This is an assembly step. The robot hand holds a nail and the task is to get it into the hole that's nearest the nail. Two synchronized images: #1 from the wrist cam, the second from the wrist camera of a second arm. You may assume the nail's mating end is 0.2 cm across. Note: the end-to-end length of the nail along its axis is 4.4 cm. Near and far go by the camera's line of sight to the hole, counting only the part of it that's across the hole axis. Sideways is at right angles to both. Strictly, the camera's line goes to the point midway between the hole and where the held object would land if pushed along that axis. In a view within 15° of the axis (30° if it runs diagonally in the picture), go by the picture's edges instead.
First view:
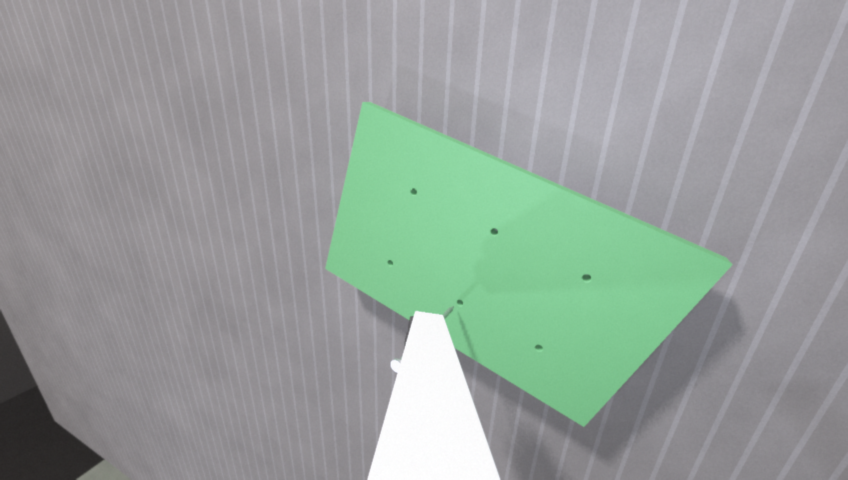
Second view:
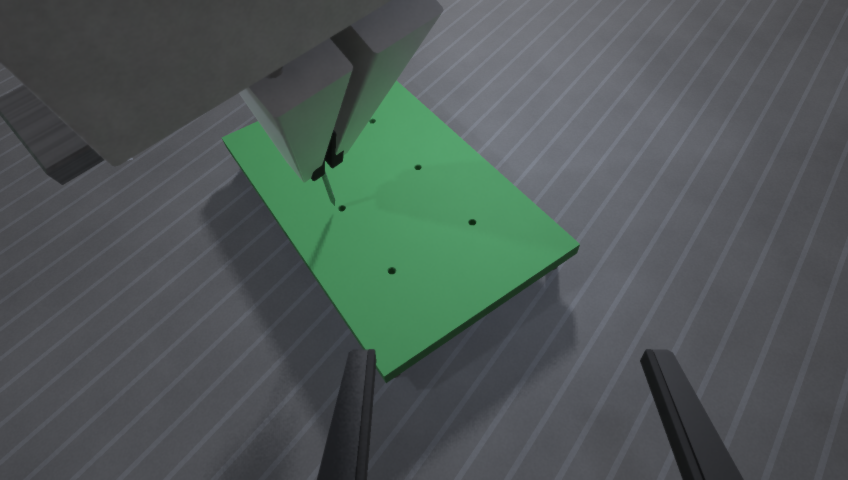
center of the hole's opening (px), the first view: [459, 303]
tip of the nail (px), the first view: [453, 306]
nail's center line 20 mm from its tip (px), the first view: [431, 329]
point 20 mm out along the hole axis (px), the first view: [442, 328]
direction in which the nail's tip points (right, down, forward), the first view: [0.49, -0.28, 0.82]
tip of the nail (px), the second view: [334, 205]
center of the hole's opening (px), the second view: [341, 208]
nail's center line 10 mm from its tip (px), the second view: [328, 186]
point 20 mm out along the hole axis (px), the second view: [331, 172]
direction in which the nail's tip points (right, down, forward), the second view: [0.11, 0.64, 0.76]
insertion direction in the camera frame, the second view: [0.05, 0.59, 0.81]
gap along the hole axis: 1.5 mm
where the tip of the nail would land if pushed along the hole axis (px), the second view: [335, 208]
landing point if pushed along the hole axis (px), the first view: [455, 304]
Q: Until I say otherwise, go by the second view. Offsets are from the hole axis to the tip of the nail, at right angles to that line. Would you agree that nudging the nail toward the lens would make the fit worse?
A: No
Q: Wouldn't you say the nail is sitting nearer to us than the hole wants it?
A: No
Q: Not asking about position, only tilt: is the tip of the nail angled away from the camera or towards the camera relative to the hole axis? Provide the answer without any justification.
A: towards
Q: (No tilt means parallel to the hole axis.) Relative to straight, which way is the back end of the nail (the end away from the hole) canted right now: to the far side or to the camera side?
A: Far side
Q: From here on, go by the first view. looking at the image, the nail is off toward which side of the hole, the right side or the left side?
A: the left side
